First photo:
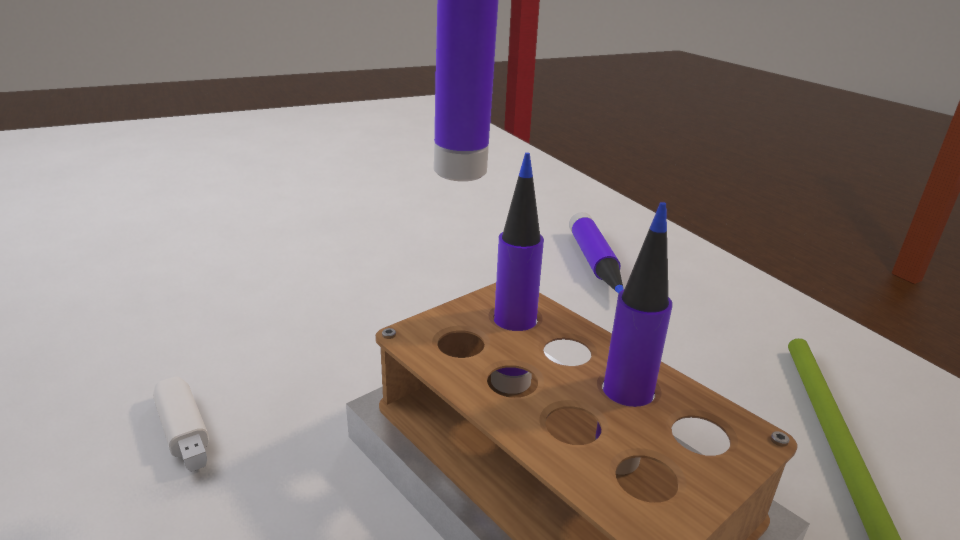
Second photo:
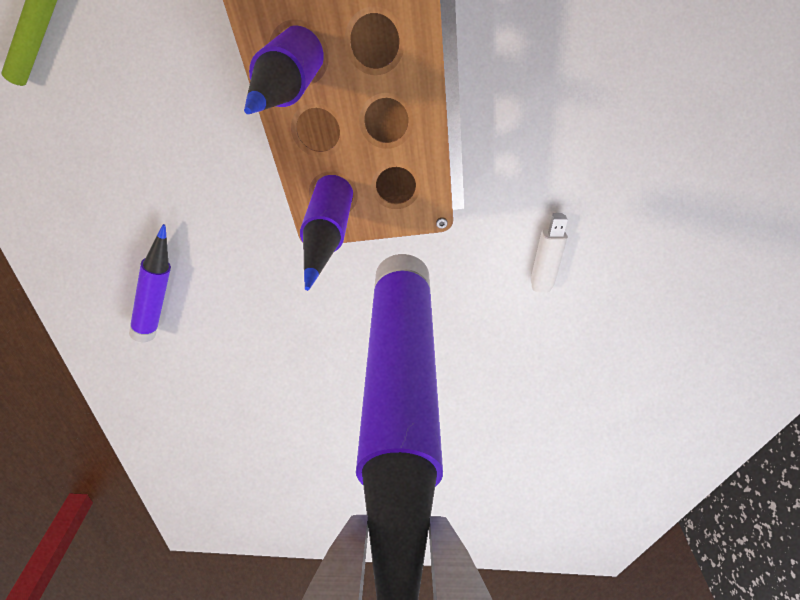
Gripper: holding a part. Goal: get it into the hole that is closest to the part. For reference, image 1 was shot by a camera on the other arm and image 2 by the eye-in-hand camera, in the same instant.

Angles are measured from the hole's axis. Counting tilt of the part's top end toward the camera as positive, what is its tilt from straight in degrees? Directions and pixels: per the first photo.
2°
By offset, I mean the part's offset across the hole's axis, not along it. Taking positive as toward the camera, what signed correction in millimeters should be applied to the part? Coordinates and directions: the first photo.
-4 mm
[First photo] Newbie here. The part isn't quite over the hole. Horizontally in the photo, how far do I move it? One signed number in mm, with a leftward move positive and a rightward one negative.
-2 mm
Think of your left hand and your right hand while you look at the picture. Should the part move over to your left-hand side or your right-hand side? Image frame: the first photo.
It should move over to the right-hand side.
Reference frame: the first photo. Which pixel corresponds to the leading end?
(460, 172)
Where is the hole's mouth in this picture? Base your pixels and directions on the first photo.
(461, 341)
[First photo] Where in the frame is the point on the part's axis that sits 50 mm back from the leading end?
(467, 6)
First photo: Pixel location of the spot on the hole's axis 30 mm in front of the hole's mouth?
(462, 272)
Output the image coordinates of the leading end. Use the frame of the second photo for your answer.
(402, 275)
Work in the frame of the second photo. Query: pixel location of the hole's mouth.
(395, 187)
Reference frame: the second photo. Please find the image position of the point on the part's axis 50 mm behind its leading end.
(400, 397)
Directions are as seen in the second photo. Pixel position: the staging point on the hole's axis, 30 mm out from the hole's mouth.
(394, 220)
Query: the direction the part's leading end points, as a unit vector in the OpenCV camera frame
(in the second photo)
[0.02, -0.61, 0.80]
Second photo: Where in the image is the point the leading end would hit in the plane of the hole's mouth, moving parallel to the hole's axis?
(403, 182)
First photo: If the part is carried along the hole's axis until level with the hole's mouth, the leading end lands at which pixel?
(456, 347)
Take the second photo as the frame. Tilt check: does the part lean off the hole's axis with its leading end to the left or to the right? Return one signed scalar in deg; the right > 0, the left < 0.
0
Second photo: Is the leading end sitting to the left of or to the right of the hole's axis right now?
Right
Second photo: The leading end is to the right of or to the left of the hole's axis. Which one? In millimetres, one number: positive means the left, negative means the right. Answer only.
-3
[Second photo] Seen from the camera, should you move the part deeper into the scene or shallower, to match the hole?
Deeper
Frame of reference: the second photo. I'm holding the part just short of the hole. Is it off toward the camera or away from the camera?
It's off toward the camera.
